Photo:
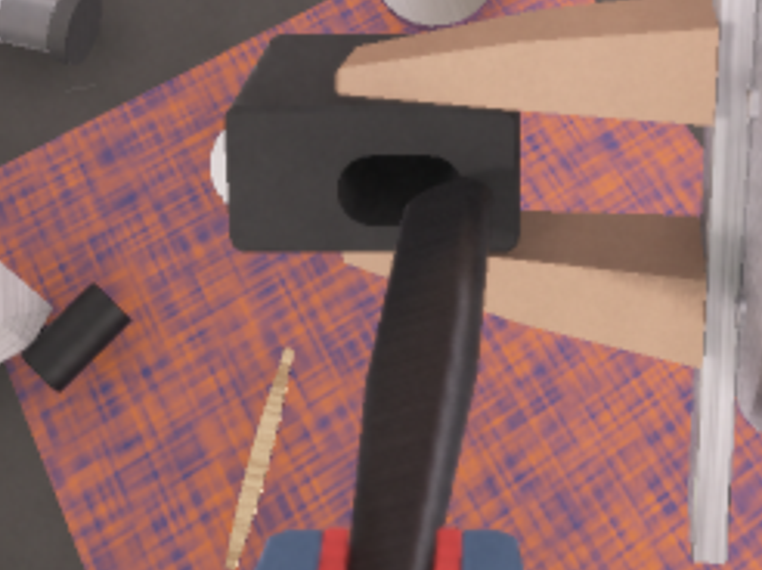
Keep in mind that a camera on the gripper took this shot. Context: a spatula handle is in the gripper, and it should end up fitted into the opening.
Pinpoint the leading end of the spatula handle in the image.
[450, 192]
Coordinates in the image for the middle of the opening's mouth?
[400, 191]
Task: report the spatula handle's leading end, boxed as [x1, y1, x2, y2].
[424, 177, 477, 207]
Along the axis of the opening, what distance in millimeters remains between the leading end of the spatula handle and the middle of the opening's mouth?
1 mm
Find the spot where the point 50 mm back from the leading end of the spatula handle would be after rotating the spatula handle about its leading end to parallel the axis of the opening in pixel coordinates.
[442, 378]
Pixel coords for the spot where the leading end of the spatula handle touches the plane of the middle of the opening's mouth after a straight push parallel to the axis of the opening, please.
[450, 190]
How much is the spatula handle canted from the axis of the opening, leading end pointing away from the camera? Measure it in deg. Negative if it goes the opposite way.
-7
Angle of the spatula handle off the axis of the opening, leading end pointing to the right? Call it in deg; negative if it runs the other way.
3
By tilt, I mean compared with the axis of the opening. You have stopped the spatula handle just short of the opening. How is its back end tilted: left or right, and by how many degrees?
Left, 3°
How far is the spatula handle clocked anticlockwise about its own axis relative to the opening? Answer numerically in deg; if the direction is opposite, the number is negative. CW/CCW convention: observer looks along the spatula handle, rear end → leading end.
22
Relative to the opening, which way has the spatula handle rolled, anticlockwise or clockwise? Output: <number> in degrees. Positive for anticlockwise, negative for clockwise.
22
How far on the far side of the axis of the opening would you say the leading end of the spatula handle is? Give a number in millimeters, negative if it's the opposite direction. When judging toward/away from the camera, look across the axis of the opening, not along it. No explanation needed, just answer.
-1
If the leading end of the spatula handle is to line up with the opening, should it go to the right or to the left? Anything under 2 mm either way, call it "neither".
Left
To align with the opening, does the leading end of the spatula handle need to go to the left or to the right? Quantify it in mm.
Left, 8 mm
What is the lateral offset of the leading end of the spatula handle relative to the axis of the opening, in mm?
8 mm
